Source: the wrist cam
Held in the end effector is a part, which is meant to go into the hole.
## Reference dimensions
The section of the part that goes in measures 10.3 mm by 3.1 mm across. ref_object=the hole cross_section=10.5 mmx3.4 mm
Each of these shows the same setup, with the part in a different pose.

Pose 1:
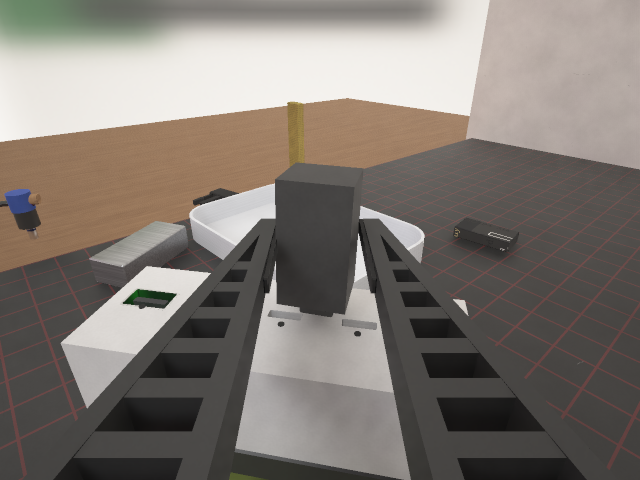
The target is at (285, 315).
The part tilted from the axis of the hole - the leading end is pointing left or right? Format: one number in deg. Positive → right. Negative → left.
-2

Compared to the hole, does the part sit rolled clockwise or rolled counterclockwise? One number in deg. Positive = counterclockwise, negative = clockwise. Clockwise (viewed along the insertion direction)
-2

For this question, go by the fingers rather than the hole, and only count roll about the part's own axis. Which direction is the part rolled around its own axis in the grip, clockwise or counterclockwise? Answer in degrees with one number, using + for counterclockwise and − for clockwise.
-12

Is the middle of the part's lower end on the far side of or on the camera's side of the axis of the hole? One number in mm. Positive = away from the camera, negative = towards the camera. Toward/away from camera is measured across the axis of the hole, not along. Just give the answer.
-1.5

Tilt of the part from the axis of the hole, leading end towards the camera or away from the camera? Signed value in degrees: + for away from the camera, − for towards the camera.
-3
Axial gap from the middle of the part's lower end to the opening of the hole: 1.9 mm

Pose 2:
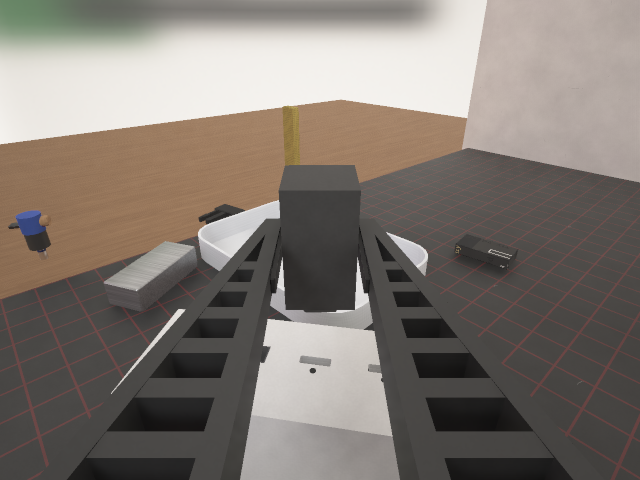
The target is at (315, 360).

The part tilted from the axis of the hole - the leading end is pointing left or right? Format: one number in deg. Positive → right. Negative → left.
0

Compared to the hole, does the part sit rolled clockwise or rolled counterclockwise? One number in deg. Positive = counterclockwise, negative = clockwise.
10

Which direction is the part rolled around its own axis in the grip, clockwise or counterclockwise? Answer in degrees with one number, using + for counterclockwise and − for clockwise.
0

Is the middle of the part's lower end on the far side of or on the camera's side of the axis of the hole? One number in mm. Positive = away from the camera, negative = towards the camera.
0.5

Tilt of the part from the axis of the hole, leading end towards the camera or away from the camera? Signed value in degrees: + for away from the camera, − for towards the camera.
2
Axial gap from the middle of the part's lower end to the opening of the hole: 20.9 mm

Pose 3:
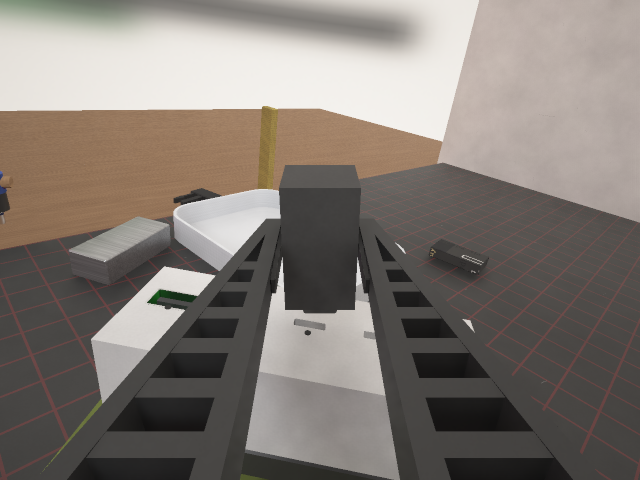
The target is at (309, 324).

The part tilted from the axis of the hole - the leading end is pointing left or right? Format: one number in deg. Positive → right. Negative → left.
7

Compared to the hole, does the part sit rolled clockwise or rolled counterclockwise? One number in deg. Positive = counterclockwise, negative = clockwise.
8

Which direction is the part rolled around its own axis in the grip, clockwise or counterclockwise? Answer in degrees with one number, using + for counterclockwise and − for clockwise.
0

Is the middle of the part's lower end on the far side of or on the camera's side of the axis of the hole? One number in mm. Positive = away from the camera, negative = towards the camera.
-3.1

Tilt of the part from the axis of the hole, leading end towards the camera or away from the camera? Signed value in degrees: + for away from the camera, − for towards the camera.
2
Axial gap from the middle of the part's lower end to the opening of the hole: 8.4 mm

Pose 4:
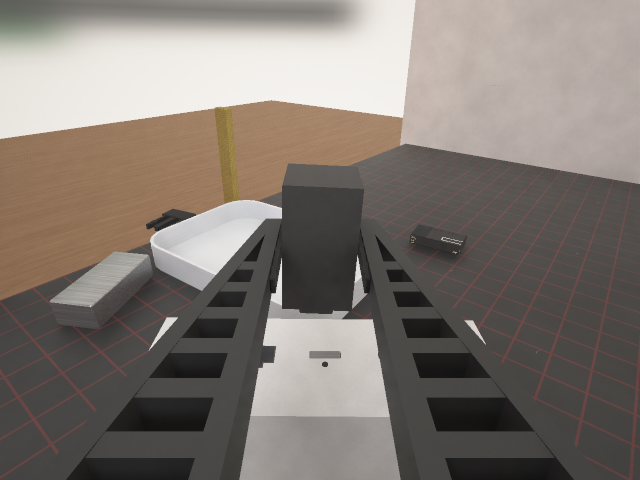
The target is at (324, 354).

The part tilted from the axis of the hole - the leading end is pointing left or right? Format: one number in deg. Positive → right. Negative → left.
-2

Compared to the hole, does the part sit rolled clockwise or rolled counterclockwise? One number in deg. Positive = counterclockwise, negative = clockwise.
0

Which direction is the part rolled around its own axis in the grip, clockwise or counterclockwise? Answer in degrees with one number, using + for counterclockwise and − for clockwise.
0

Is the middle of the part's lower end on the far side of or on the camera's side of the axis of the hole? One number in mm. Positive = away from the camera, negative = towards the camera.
-0.8

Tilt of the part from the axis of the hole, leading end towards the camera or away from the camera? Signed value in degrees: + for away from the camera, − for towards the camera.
-1
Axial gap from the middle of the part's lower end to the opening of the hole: 18.6 mm

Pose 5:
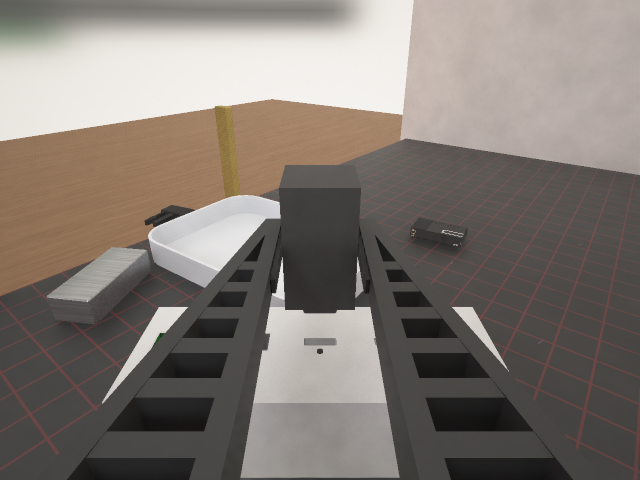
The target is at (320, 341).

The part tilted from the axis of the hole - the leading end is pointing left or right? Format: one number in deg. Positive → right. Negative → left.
0

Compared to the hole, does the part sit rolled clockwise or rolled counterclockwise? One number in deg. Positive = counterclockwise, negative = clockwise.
0

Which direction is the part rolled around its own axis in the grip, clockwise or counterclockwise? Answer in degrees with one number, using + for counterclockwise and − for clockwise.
0

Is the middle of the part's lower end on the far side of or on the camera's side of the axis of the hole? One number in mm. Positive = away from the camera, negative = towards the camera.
0.0

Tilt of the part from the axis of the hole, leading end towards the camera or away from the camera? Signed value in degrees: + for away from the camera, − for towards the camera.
0
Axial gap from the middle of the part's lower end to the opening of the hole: 12.6 mm

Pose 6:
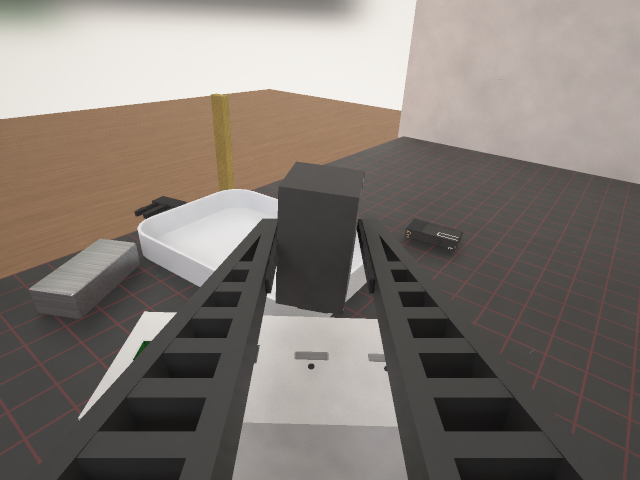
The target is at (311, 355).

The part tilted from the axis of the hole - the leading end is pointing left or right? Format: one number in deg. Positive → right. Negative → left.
-2

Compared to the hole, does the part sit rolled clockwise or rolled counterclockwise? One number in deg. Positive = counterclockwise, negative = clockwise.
-10

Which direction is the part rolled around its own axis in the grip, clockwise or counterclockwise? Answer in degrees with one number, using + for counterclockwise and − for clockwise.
-10

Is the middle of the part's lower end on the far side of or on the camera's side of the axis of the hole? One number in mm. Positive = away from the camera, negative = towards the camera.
7.5

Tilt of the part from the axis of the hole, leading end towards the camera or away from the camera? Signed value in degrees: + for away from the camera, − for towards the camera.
2
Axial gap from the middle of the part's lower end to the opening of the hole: 12.5 mm

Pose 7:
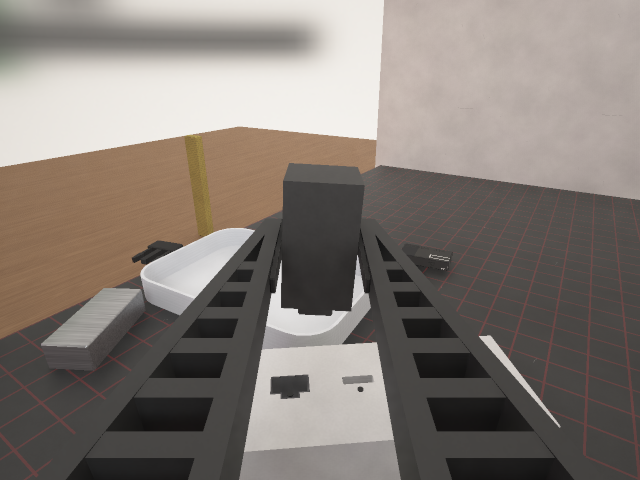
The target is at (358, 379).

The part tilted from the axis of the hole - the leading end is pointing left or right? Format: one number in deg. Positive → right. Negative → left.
-4

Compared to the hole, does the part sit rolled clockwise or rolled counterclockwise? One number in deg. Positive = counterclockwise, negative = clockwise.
-5

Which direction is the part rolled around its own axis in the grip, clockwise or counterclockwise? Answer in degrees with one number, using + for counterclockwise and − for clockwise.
0

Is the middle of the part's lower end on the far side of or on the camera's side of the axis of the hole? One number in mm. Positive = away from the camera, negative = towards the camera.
-2.2

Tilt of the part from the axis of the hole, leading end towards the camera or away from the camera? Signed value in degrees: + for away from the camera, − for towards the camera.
0
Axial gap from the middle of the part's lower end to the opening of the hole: 27.9 mm

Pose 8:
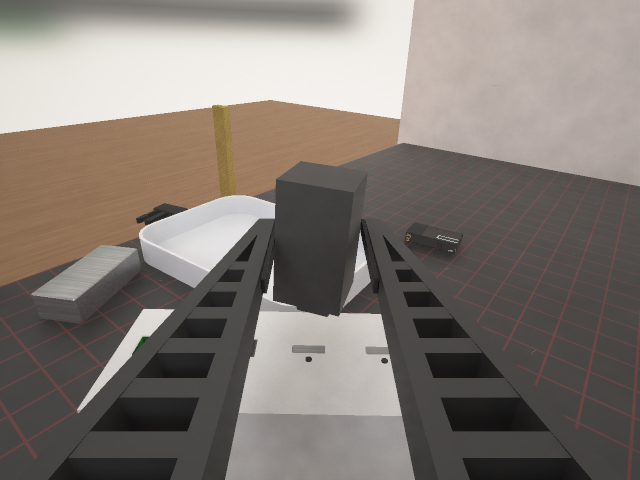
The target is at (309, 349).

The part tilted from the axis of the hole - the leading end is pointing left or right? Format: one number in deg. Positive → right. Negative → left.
-3

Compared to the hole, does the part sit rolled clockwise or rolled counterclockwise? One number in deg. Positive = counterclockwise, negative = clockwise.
-16

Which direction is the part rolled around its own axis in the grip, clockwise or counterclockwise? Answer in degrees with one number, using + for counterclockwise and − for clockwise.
-16

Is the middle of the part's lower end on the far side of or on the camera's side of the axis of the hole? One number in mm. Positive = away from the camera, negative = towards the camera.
4.0

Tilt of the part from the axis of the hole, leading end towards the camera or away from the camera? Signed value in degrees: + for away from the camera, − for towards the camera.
-1
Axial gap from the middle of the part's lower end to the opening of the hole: 11.8 mm
